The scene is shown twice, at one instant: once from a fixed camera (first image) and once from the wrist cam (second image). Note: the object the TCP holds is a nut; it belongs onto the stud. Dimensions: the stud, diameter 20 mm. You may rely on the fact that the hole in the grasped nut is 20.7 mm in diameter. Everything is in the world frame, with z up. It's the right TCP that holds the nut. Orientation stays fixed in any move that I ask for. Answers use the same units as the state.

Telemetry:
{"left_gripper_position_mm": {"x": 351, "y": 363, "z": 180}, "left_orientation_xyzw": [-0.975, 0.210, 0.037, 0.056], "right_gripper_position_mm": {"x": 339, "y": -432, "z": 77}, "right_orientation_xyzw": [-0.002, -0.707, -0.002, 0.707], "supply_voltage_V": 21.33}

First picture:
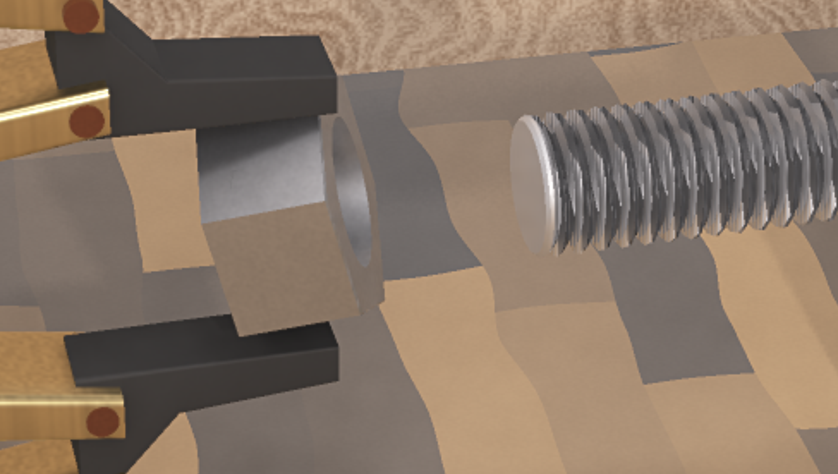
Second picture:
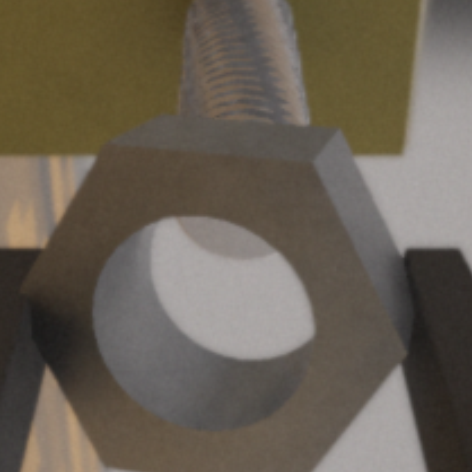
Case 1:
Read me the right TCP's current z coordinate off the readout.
77
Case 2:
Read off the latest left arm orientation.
[-0.975, 0.210, 0.037, 0.056]
